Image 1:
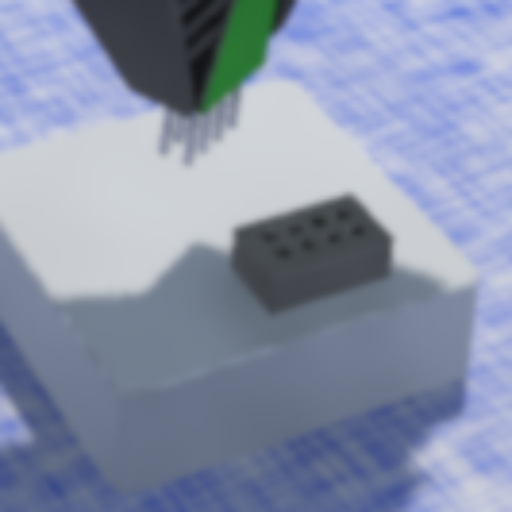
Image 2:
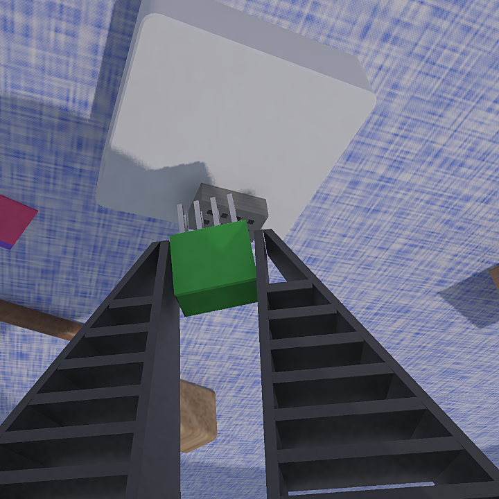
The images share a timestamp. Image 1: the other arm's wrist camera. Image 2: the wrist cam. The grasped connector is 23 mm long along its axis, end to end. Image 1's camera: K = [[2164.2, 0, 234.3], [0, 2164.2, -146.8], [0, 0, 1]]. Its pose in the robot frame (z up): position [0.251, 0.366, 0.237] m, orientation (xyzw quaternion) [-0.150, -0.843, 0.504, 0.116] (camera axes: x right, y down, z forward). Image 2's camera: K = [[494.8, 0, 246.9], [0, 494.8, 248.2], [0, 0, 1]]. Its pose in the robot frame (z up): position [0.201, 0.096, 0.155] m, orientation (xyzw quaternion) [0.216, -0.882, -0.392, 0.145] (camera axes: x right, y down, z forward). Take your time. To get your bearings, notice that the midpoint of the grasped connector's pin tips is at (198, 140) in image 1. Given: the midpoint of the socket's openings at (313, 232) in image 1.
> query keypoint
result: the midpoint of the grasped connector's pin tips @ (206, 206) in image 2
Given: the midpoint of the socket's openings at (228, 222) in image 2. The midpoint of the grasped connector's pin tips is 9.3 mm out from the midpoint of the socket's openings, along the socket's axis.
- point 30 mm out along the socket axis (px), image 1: (329, 28)
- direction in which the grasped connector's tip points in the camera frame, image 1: [-0.13, 0.89, 0.44]
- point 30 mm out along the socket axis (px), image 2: (237, 327)
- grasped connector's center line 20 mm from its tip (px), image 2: (218, 284)
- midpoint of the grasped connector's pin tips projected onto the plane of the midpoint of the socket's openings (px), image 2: (205, 177)
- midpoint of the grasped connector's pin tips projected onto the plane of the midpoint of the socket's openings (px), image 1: (195, 200)
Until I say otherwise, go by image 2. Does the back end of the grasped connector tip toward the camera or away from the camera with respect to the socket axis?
away
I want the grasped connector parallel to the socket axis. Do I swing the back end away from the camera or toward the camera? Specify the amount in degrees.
toward, 3°
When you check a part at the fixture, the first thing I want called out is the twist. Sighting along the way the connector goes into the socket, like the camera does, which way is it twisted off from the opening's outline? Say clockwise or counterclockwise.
counterclockwise
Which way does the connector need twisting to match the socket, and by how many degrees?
Clockwise, 31°
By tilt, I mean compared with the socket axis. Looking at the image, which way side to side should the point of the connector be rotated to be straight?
Right
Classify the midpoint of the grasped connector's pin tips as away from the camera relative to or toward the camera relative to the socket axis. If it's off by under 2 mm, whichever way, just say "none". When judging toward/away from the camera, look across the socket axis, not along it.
toward
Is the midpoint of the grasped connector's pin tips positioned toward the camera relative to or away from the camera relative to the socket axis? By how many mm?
toward, 15 mm
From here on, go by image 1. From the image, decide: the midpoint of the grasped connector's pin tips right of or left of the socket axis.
left
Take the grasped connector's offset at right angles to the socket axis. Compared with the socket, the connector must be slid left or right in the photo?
Right
